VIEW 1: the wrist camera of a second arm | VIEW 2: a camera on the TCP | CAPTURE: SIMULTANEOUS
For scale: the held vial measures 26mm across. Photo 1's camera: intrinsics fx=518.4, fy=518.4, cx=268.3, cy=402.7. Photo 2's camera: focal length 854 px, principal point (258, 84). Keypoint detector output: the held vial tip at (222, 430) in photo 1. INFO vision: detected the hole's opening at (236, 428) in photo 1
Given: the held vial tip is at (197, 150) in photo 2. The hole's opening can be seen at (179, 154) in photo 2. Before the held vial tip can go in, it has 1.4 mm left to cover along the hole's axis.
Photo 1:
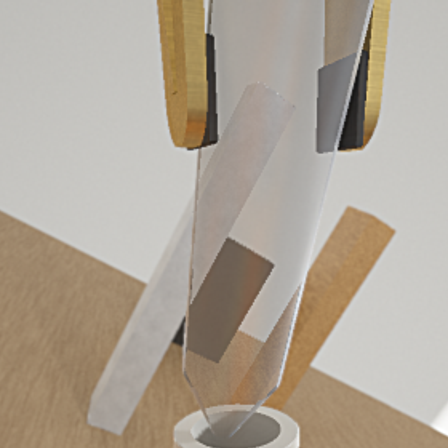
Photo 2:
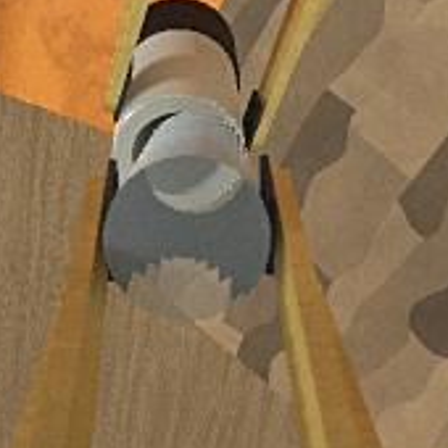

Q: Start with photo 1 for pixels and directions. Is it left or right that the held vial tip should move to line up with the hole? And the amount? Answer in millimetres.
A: 4 mm right

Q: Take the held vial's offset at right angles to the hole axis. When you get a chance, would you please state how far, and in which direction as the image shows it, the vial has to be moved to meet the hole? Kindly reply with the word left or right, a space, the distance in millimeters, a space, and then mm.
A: right 4 mm

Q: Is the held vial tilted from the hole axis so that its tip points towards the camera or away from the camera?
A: Away

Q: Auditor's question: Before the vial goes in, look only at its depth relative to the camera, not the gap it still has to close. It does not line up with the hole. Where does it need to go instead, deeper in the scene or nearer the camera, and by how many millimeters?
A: Deeper in the scene, 3 mm

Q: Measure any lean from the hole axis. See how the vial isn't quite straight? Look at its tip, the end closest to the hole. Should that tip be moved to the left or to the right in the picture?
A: Right

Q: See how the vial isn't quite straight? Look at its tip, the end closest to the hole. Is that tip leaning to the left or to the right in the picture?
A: Left
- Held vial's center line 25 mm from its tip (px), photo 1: (233, 364)
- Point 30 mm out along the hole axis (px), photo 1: (234, 331)
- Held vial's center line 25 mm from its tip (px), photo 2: (195, 162)
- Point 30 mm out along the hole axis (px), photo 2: (179, 214)
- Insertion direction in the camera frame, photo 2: [-0.09, -0.42, 0.90]
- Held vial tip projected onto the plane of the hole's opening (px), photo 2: (197, 147)
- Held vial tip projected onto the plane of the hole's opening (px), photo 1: (222, 434)
